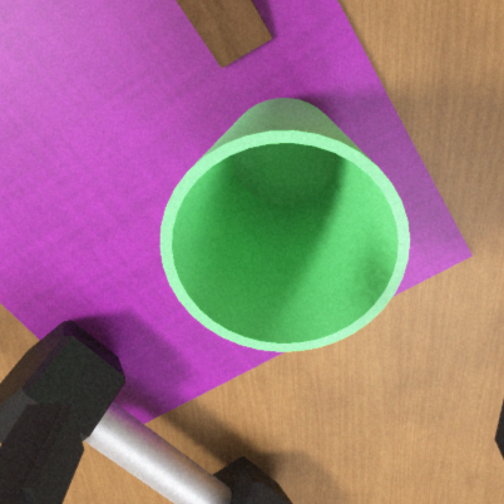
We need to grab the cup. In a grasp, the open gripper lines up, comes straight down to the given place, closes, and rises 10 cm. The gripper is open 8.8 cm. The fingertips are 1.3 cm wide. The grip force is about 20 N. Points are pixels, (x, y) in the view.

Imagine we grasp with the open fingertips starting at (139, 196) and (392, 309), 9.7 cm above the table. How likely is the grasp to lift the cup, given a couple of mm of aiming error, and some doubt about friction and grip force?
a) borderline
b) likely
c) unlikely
a
